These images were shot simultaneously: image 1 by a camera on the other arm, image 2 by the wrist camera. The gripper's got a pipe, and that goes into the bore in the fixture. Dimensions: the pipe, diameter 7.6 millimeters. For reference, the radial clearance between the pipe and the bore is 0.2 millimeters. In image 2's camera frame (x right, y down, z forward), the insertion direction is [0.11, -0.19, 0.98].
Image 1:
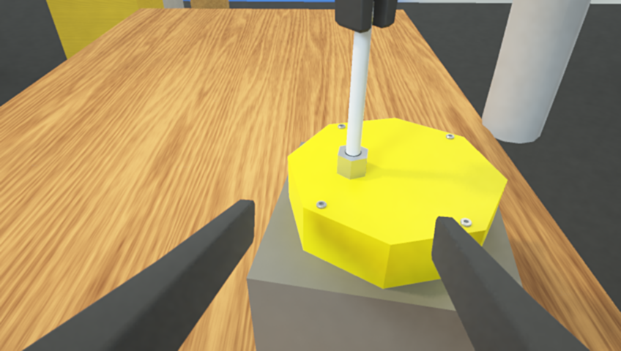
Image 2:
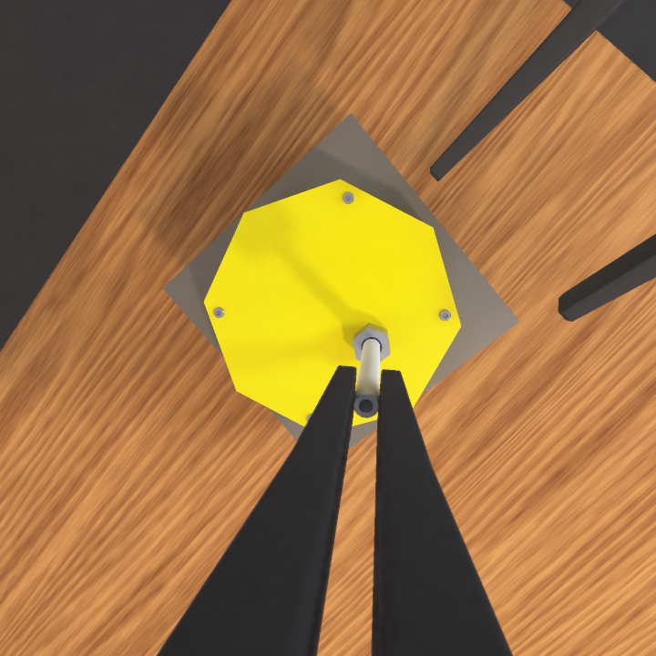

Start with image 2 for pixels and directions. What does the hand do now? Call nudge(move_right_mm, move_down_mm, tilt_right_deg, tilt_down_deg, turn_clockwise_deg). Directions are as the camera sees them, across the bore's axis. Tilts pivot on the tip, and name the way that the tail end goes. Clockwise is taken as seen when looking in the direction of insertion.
nudge(0.0, 0.1, 0, 0, 0)
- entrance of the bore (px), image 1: (353, 151)
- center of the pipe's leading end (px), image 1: (353, 151)
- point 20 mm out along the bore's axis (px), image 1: (355, 118)
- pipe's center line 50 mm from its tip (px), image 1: (360, 60)
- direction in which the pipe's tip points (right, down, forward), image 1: [-0.01, 0.81, 0.59]
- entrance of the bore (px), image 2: (371, 347)
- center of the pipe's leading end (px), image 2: (371, 347)
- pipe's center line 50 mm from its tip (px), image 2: (368, 380)
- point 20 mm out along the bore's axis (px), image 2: (370, 358)
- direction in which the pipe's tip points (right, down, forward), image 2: [0.11, -0.19, 0.98]
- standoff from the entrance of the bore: 0.2 mm
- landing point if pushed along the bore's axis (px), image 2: (371, 347)
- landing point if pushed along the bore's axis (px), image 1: (353, 152)
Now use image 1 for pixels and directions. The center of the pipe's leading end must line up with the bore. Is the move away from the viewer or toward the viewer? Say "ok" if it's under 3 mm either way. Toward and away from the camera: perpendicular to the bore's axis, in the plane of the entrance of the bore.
ok
